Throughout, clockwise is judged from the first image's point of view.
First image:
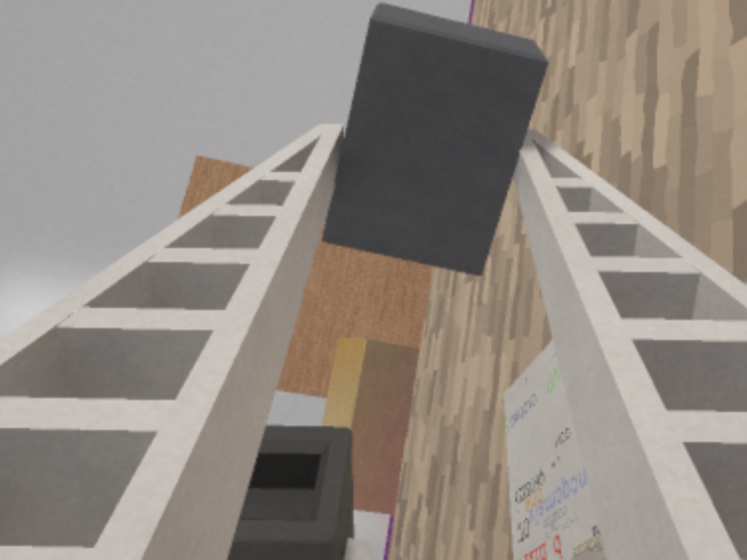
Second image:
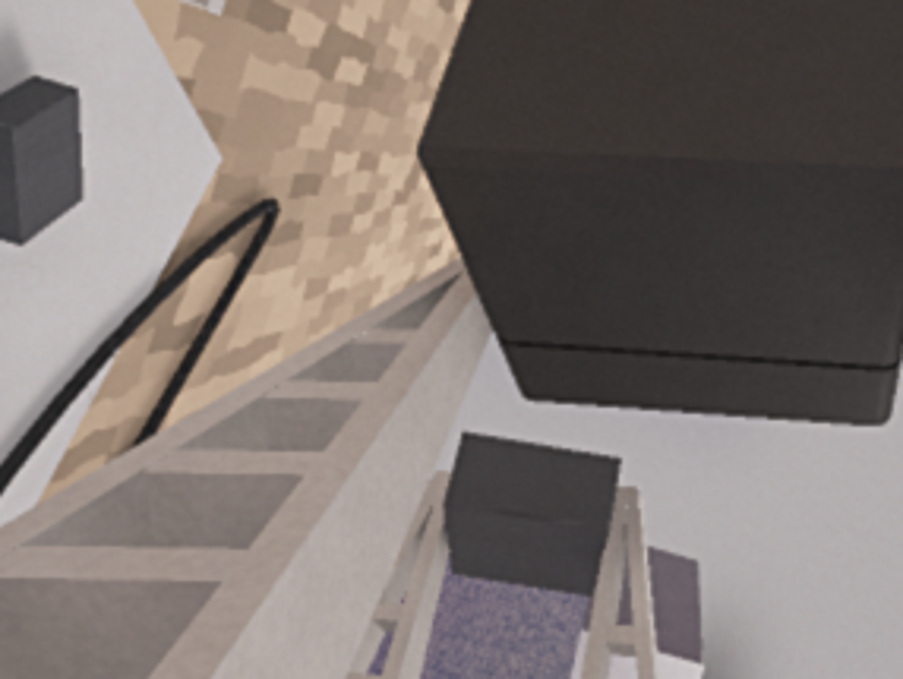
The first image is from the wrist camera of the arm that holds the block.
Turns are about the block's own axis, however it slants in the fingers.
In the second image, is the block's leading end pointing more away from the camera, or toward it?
Toward
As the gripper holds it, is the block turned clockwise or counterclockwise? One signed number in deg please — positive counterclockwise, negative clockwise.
0
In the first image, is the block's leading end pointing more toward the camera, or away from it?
Away
